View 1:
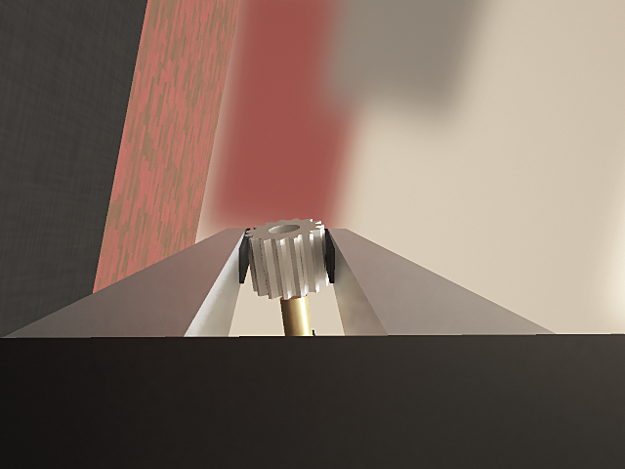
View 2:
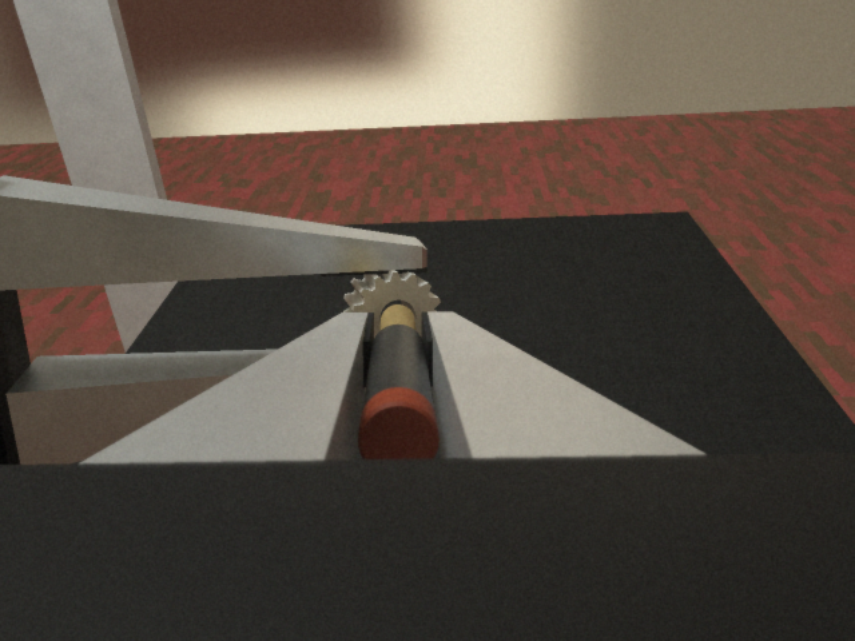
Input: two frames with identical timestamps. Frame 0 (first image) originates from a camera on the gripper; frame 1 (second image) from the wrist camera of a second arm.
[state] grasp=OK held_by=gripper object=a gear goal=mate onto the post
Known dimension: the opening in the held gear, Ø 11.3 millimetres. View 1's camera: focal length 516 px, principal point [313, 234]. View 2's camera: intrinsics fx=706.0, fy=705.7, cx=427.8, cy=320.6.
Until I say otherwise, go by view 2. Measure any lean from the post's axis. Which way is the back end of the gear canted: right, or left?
It's canted left.
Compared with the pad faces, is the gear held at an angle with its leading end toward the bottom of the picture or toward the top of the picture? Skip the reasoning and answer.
up
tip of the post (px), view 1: [293, 296]
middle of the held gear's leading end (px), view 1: [291, 283]
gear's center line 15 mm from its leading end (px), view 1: [286, 245]
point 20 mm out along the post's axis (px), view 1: [286, 242]
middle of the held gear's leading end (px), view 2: [398, 318]
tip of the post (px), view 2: [397, 321]
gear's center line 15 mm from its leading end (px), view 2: [388, 308]
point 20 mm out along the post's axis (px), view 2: [397, 308]
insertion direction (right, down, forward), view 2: [0.04, 0.21, -0.98]
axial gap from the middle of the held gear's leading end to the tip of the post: 4.8 mm
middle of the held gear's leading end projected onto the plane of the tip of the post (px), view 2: [398, 321]
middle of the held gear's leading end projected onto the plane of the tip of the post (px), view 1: [293, 296]
